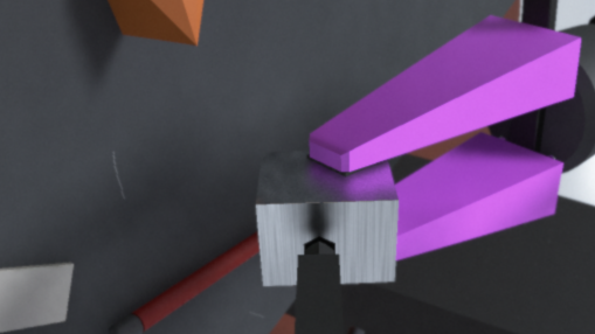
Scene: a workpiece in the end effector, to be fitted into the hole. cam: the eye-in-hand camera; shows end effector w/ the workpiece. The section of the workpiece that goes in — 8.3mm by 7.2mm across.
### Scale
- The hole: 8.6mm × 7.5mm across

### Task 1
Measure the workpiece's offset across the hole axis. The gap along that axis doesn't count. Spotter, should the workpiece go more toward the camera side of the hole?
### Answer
No
